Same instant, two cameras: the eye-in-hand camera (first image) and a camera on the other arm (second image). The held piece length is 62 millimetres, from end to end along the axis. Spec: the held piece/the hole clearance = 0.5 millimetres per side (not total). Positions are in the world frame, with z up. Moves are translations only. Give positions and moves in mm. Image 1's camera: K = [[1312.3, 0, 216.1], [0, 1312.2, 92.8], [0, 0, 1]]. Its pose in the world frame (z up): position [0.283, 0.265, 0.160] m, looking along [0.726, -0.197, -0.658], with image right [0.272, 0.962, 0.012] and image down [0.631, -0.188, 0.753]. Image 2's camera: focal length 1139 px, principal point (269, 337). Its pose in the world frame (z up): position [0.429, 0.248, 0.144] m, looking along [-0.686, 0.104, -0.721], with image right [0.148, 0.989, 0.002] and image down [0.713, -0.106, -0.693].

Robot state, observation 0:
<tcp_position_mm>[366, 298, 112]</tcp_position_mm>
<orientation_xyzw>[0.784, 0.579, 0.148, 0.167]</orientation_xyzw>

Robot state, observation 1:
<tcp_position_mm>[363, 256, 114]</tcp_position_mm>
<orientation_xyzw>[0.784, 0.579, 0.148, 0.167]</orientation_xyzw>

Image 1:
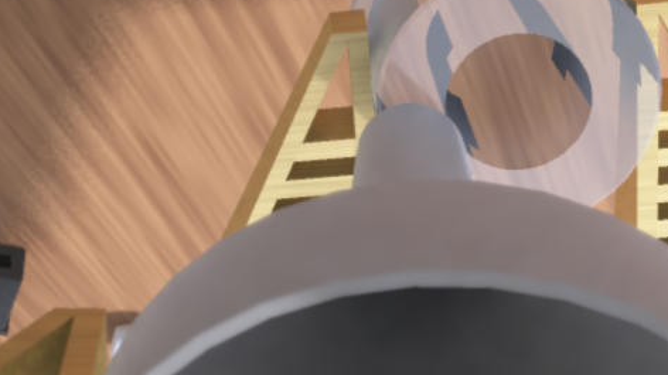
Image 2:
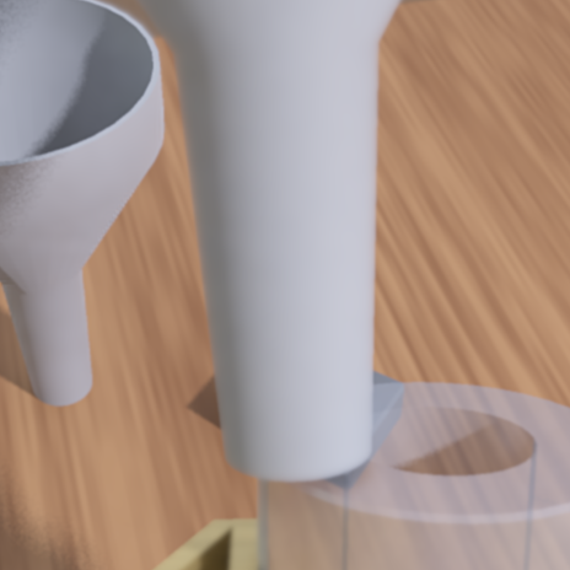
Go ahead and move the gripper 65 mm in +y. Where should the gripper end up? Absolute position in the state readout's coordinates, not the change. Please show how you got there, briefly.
Now at [363, 256, 114]
Move by [0, 65, 0]
x: 363 + 0 = 363
y: 256 + 65 = 321
z: 114 + 0 = 114
=> [363, 321, 114]

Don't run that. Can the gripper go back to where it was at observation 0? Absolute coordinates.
[366, 298, 112]

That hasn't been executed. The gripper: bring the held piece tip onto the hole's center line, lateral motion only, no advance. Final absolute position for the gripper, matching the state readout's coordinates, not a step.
[361, 267, 112]
